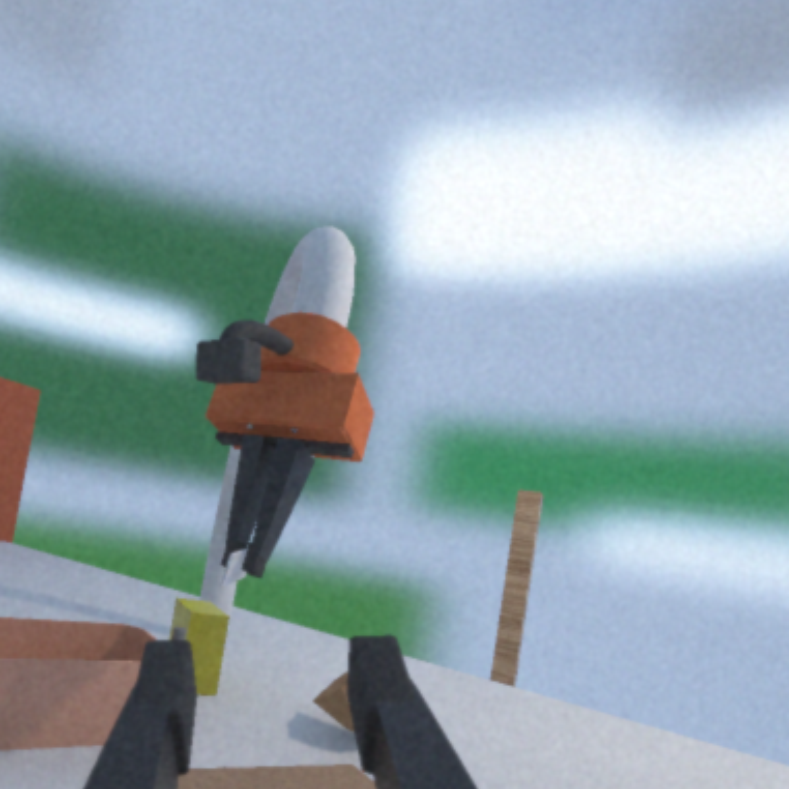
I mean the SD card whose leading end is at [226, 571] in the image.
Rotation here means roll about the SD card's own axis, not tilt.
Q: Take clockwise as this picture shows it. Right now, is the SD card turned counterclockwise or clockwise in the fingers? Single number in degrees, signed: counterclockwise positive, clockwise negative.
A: -17
